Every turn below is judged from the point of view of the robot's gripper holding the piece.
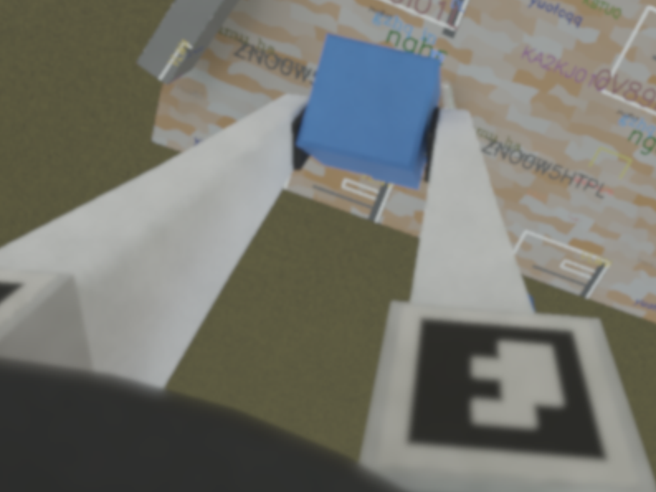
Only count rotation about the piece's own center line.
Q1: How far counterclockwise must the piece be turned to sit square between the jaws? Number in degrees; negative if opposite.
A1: 8

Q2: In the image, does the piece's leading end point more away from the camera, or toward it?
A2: Away
